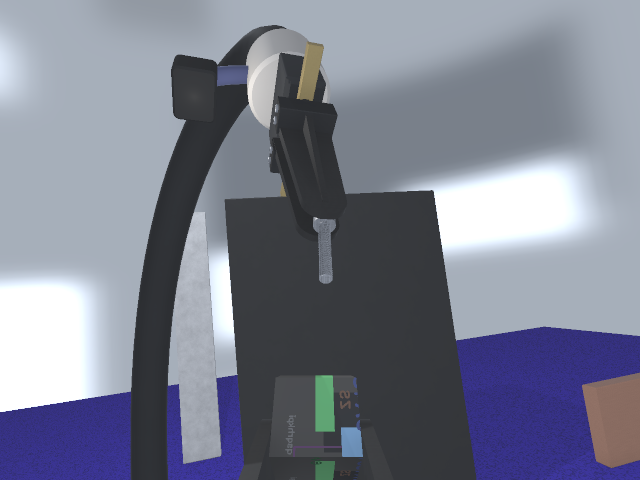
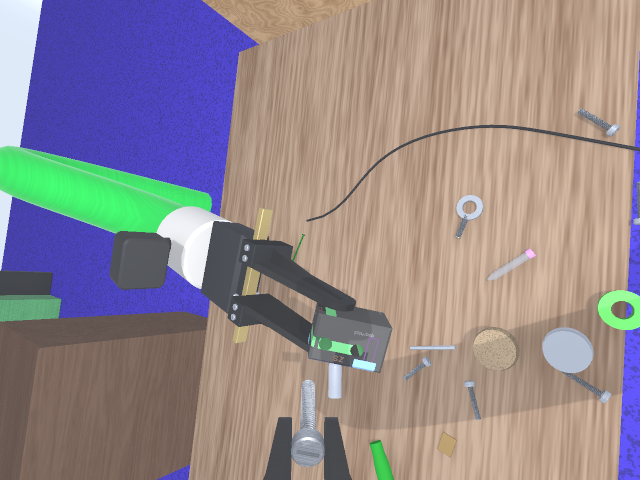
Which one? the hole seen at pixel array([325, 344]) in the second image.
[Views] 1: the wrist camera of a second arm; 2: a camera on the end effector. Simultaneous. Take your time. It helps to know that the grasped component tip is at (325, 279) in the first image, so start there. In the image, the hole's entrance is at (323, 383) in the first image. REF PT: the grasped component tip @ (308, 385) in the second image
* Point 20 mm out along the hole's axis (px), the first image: (322, 335)
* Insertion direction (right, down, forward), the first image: [0.00, 0.68, -0.73]
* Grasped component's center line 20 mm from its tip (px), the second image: (308, 413)
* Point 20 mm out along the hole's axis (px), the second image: (327, 362)
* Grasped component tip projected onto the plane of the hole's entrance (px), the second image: (308, 343)
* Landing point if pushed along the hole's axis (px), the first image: (328, 371)
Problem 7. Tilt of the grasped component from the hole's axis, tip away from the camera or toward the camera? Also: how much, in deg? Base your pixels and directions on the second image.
0°
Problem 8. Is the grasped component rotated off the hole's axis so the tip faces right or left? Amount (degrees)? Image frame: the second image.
0°
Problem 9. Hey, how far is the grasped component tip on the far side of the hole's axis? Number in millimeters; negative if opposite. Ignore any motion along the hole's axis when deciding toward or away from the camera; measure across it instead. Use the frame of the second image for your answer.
-0.8
